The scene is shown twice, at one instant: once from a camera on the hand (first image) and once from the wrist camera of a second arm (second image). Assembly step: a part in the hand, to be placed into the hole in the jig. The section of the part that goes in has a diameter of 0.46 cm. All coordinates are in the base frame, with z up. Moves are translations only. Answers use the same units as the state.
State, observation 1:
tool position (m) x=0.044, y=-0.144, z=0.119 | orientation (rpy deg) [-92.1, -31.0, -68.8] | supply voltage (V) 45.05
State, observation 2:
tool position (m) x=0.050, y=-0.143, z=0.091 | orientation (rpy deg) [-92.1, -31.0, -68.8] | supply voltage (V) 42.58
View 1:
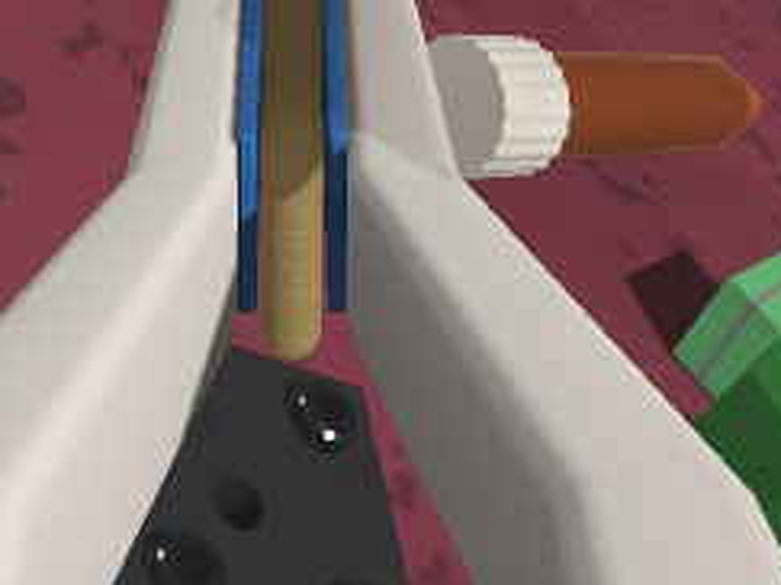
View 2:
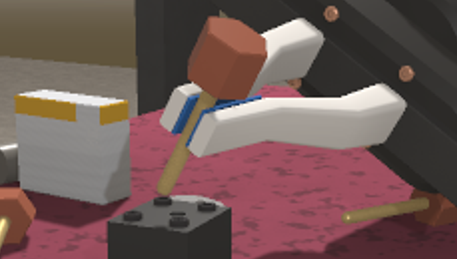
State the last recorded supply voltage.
42.58 V
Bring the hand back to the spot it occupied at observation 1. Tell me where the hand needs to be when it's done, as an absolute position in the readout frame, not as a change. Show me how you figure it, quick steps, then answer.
Now at x=0.050, y=-0.143, z=0.091
Move by x=-0.006, y=-0.001, z=0.028
x: 0.050 - 0.006 = 0.044
y: -0.143 - 0.001 = -0.144
z: 0.091 + 0.028 = 0.119
Answer: x=0.044, y=-0.144, z=0.119
